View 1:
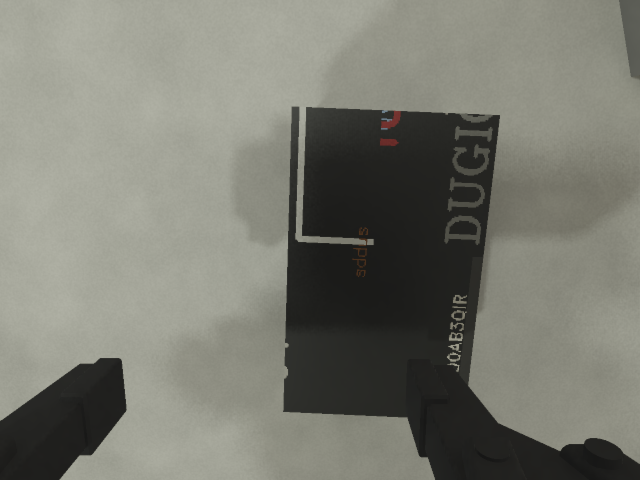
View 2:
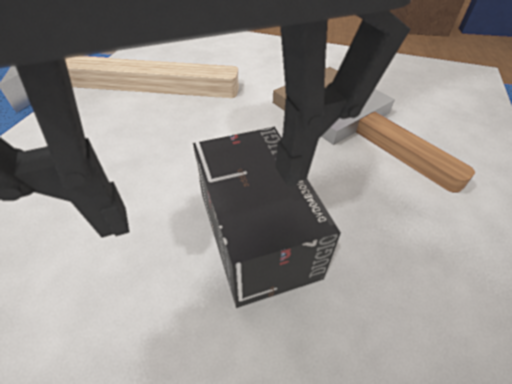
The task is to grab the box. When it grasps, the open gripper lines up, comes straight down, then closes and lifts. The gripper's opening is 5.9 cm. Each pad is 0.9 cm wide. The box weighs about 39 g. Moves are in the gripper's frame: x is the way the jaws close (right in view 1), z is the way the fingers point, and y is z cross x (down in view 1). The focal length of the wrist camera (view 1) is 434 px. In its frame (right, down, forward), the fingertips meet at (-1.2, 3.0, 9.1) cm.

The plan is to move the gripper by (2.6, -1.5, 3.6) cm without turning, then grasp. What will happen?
It's held firmly, and lifts cleanly.

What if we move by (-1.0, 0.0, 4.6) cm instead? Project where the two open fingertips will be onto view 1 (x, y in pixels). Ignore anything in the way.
(161, 307) and (347, 308)

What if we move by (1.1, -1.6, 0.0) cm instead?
(171, 314) and (462, 315)

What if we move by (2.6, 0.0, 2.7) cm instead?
(266, 333) and (485, 333)

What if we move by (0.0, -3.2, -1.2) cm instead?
(75, 246) and (425, 246)

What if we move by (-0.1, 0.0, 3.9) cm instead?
(182, 316) and (380, 316)
